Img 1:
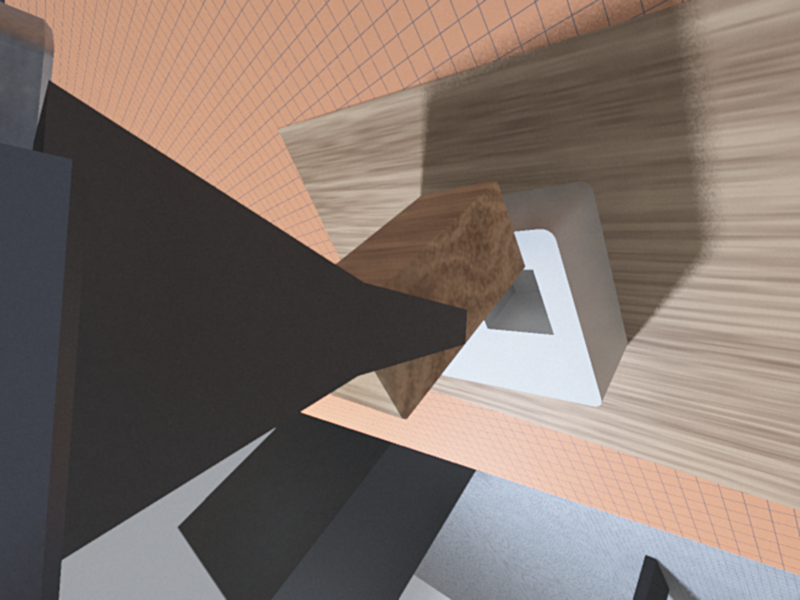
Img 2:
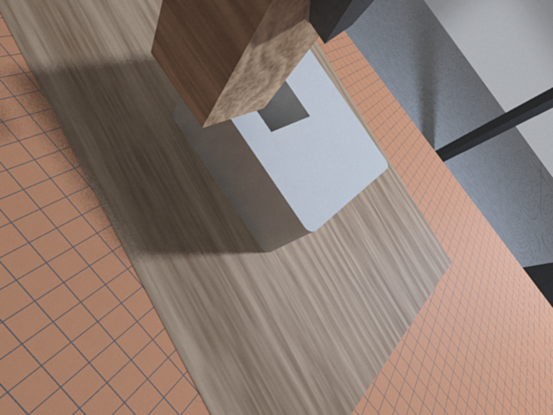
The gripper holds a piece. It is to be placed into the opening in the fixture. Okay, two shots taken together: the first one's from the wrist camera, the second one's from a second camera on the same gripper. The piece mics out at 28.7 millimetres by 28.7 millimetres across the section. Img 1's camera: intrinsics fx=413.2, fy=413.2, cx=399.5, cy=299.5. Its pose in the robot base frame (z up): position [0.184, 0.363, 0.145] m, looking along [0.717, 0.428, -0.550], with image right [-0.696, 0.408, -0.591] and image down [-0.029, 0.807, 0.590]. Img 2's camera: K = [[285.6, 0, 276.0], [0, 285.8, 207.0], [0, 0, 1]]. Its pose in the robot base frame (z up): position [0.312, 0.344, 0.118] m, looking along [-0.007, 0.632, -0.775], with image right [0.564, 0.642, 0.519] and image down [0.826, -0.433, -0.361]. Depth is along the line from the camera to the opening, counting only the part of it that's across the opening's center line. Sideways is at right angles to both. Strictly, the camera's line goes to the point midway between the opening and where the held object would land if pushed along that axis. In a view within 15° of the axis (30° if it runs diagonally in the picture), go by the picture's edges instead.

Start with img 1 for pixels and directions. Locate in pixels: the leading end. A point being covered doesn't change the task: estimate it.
(472, 229)

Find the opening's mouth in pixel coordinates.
(507, 302)

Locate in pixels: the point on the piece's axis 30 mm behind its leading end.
(419, 282)

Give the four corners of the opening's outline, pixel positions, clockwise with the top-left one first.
(463, 271), (533, 269), (554, 335), (487, 329)

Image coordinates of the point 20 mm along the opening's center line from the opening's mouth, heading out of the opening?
(482, 335)

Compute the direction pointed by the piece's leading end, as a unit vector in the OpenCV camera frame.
[0.59, -0.59, 0.55]

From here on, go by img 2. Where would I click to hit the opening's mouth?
(274, 97)

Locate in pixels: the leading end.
(211, 84)

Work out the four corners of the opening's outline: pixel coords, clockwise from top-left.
(232, 75), (276, 67), (310, 116), (271, 132)

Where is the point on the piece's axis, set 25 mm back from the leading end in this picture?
(242, 21)

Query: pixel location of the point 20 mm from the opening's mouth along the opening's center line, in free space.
(299, 64)

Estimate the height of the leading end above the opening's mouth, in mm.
11.0 mm

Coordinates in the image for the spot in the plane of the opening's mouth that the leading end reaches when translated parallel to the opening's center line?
(201, 104)

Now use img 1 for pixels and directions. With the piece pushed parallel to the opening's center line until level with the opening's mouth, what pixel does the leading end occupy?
(488, 212)

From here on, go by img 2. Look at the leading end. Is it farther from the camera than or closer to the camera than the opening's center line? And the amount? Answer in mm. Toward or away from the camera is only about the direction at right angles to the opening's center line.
Closer, 30.3 mm

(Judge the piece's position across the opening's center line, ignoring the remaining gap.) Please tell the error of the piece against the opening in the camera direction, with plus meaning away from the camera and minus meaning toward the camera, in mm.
-30.3 mm

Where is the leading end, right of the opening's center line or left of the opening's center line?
Left

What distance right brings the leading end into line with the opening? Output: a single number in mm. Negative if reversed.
22.4

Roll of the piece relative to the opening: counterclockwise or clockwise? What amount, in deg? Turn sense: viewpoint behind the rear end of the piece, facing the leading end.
0°

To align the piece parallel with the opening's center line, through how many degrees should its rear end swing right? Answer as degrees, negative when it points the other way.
0
